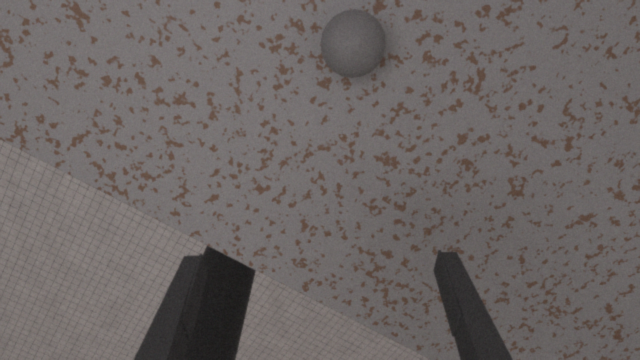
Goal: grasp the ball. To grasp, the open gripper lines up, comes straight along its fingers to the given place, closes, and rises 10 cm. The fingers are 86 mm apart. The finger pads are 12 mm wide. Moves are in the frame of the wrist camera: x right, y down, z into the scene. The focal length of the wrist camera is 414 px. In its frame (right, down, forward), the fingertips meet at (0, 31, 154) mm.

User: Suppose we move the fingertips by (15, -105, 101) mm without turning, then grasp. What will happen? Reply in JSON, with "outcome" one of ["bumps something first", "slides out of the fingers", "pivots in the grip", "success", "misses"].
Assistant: {"outcome": "success"}

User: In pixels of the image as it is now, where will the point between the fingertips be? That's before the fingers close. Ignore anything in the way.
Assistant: (345, 59)
